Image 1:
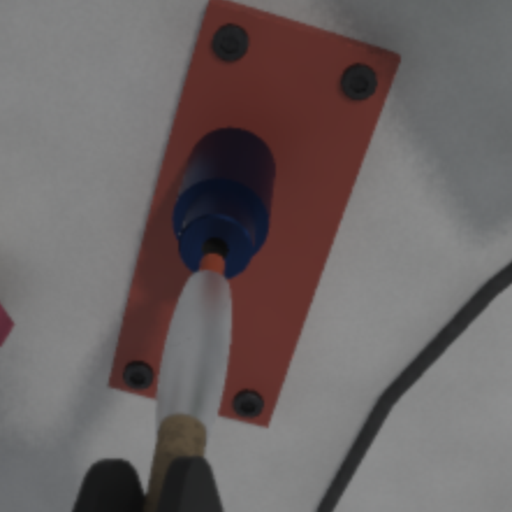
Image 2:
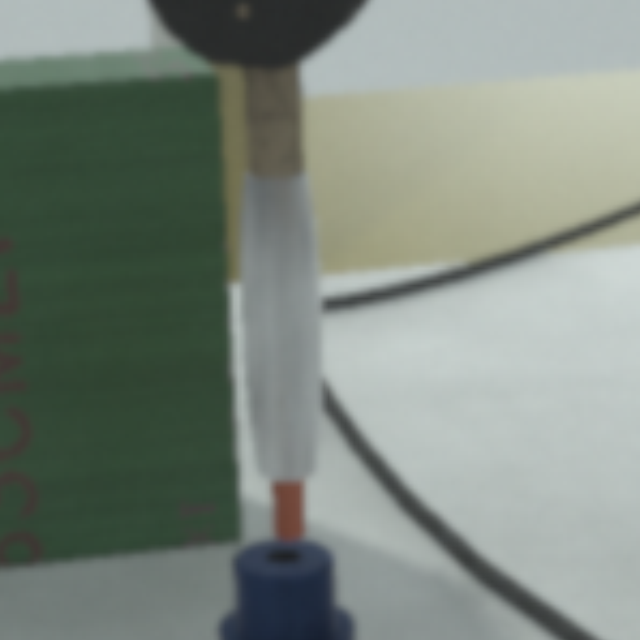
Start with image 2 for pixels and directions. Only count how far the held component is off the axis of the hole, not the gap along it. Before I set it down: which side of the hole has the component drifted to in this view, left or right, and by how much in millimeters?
Right, 1 millimeter
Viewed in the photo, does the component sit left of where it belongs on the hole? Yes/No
No
